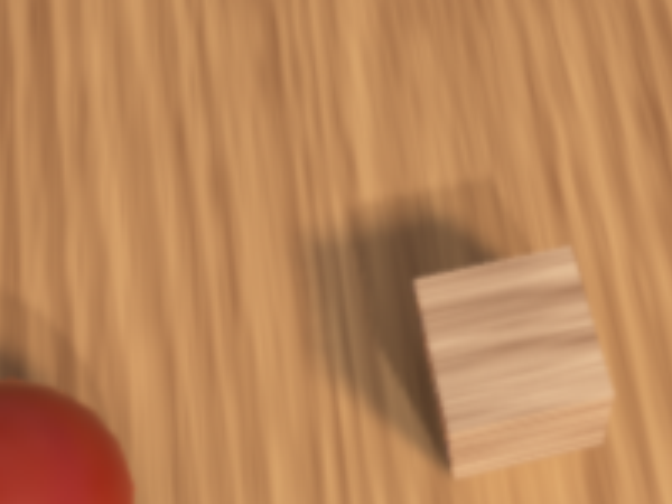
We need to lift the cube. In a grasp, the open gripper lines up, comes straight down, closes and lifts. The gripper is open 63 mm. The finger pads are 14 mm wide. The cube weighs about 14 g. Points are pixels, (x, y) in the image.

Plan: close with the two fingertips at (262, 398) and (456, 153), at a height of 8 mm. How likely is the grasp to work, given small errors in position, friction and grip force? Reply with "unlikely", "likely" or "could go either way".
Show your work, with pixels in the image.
Way in: clear.
Between the pads: nothing. They close 9 mm to the side of it.
Answer: unlikely
